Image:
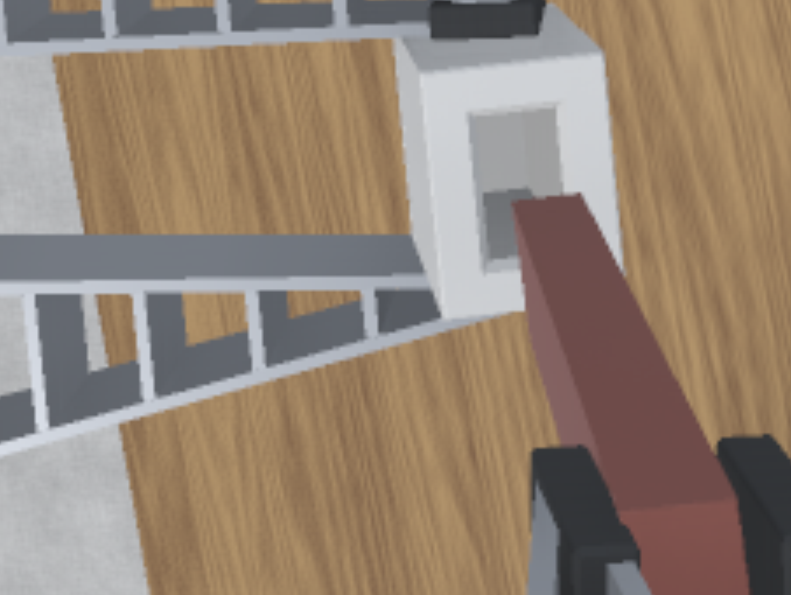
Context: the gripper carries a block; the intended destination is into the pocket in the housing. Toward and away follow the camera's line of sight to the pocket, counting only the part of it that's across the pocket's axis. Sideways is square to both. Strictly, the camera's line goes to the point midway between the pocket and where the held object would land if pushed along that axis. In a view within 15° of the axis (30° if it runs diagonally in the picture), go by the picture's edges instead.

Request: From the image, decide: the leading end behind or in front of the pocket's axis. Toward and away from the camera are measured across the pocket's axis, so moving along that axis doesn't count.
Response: behind
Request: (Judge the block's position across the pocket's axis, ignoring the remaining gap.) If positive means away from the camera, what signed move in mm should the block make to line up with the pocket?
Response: -5.9 mm
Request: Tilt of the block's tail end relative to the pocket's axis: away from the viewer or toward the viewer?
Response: toward
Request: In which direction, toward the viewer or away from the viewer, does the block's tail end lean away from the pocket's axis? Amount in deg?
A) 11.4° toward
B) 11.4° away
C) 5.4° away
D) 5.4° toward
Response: D
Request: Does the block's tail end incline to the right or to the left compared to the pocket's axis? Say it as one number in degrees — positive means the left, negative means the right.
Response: 3.4
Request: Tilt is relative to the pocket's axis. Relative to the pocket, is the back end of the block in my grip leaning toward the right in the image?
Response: No
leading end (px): [555, 266]
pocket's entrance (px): [524, 187]
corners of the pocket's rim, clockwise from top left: [477, 119], [557, 109], [571, 254], [490, 264]
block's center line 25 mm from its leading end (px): [585, 343]
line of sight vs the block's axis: 19.7°
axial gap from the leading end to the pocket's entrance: 12.1 mm
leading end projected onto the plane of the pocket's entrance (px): [534, 231]
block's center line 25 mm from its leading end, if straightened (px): [608, 354]
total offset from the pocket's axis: 6.2 mm
